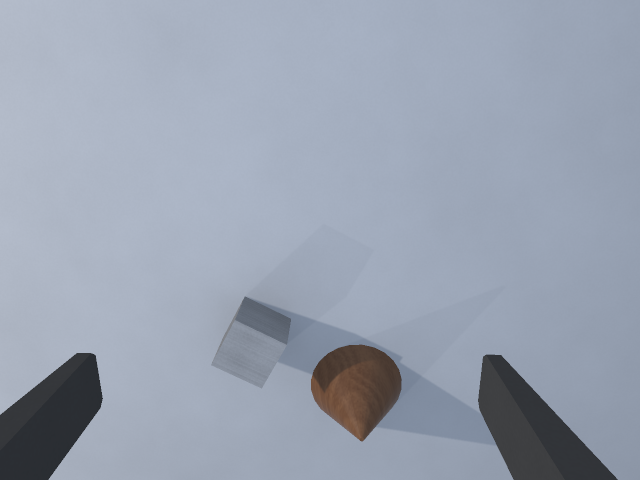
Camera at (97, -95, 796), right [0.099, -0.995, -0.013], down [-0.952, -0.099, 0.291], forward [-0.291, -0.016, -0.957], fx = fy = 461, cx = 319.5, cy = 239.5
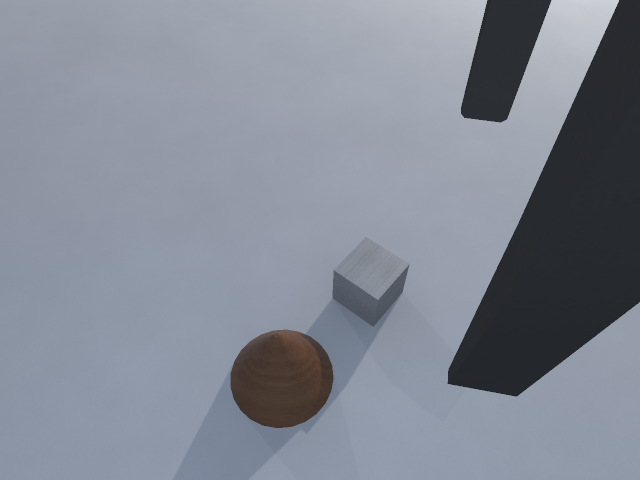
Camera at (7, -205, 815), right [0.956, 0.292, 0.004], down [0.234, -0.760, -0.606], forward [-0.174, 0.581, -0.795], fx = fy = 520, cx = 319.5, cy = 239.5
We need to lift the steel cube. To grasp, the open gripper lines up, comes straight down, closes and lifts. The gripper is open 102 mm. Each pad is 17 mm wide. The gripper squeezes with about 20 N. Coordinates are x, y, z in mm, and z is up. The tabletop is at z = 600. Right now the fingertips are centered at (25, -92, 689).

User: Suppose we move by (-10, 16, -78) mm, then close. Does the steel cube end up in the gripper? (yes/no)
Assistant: no
